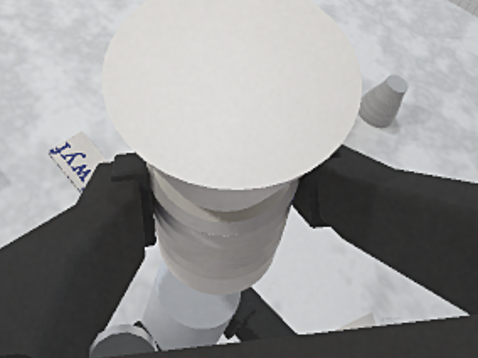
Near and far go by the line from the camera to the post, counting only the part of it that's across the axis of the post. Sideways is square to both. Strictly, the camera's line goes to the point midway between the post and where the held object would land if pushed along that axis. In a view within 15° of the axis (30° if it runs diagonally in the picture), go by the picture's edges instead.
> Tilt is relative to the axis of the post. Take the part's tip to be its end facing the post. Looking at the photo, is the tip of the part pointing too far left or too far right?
It's pointing too far right.
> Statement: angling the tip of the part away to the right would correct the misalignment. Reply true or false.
false
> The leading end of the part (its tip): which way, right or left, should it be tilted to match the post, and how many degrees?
Left, 7°
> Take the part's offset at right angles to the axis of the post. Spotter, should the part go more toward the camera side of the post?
Yes
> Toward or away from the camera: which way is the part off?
Away from the camera
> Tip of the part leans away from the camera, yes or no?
Yes
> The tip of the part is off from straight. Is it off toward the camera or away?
away
